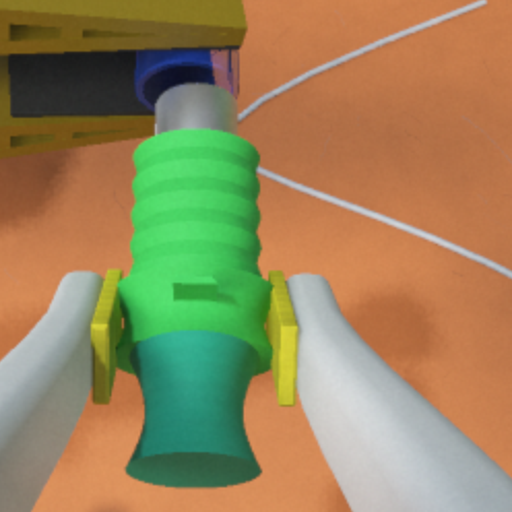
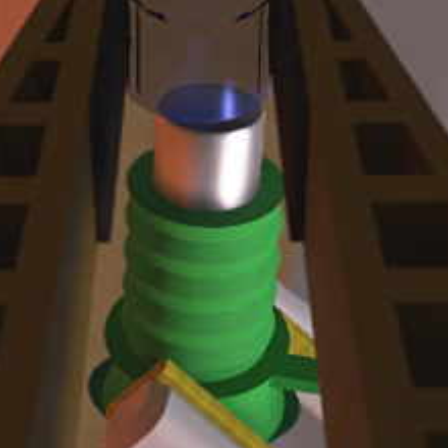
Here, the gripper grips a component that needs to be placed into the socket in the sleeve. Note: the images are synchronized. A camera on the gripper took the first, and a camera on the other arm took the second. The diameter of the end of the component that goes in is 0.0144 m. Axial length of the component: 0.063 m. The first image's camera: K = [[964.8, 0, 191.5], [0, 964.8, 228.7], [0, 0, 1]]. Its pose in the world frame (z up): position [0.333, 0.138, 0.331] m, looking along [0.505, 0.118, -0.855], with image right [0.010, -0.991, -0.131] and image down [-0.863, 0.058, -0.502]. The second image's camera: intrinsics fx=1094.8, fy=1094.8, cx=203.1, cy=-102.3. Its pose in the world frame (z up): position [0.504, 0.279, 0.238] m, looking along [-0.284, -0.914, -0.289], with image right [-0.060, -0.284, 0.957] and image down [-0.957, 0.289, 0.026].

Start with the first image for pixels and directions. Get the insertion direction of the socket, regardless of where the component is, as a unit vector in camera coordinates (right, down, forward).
[0.00, -0.90, 0.43]

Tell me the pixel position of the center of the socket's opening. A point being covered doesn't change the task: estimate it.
[187, 91]

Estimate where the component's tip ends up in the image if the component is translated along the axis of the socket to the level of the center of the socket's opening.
[197, 87]

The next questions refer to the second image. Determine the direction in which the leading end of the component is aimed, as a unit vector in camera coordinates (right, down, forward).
[0.05, -0.95, -0.30]

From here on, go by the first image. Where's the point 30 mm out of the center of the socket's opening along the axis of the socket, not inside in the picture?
[187, 245]

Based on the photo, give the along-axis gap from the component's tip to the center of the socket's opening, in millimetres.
3.6 mm

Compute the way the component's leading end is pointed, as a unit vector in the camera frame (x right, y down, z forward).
[0.01, -0.91, 0.40]

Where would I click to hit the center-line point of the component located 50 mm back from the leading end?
[194, 384]

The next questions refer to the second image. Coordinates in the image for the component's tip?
[210, 107]

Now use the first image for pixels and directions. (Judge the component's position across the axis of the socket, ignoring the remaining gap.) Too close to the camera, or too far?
Too close.

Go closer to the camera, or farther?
Farther.

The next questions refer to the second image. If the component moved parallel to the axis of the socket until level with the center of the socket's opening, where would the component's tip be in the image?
[210, 82]

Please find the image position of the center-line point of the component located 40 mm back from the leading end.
[195, 358]

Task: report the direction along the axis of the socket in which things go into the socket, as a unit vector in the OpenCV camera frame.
[0.02, -0.95, -0.31]

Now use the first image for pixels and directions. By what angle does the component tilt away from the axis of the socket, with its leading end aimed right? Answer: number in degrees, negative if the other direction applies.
0.7

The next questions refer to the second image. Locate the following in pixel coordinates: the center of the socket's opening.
[198, 87]

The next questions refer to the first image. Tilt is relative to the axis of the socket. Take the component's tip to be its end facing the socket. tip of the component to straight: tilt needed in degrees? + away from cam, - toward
+1.9°

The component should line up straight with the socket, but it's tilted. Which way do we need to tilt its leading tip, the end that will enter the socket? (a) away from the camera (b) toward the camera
a

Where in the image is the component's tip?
[197, 104]

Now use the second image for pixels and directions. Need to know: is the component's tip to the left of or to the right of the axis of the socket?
Right
